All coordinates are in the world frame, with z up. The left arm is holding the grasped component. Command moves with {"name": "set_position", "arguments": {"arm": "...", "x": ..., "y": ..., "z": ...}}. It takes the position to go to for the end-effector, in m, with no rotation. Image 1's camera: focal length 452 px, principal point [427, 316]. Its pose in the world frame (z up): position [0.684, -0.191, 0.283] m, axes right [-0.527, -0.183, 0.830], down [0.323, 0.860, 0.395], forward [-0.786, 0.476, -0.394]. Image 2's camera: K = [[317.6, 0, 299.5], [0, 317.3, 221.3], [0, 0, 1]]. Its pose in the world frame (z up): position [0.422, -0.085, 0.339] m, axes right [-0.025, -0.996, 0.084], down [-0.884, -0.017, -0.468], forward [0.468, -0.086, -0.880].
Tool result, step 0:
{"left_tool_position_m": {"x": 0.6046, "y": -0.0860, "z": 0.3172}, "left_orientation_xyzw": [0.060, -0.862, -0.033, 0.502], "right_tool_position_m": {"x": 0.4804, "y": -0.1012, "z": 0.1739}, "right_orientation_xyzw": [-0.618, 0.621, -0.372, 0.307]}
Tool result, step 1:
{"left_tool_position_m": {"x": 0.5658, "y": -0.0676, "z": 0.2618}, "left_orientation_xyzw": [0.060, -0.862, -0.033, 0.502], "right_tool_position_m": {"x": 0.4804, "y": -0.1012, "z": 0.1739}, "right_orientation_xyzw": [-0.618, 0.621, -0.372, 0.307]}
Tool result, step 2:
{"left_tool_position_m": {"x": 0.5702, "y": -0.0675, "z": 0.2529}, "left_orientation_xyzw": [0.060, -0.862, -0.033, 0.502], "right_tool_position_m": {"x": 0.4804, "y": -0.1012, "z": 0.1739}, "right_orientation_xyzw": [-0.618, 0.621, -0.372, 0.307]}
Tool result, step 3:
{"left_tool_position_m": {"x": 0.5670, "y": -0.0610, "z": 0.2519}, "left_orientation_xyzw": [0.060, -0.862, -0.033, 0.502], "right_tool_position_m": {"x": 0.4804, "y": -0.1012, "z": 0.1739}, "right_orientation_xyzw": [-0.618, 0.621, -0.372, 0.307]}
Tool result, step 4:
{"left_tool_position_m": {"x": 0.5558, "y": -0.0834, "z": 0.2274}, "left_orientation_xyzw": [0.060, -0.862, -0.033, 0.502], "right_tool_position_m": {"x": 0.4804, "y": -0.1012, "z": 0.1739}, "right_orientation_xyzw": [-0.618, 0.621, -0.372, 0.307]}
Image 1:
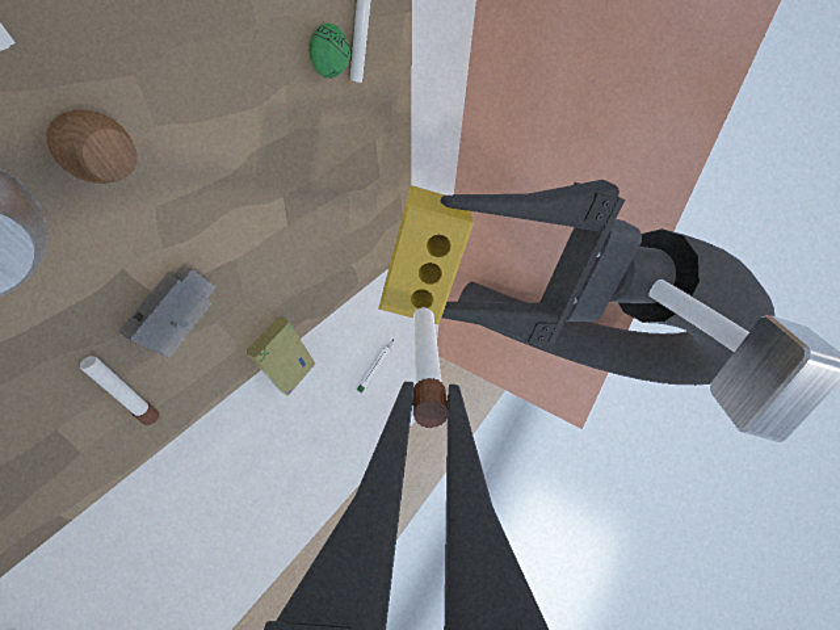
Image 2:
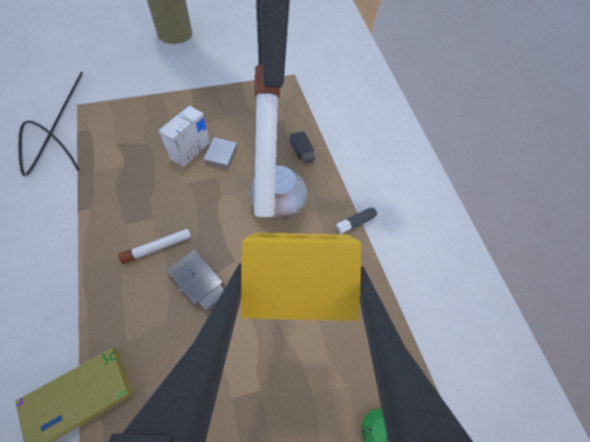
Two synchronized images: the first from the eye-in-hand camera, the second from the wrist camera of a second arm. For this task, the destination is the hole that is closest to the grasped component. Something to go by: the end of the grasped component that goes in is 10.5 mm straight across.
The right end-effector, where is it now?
{"x": 0.4804, "y": -0.1012, "z": 0.1739}
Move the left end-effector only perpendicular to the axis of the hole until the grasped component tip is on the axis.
{"name": "set_position", "arguments": {"arm": "left", "x": 0.5567, "y": -0.0869, "z": 0.2258}}
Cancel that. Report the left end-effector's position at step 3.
{"x": 0.5670, "y": -0.0610, "z": 0.2519}
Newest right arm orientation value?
[-0.618, 0.621, -0.372, 0.307]
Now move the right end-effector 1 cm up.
{"name": "set_position", "arguments": {"arm": "right", "x": 0.4804, "y": -0.1012, "z": 0.1839}}
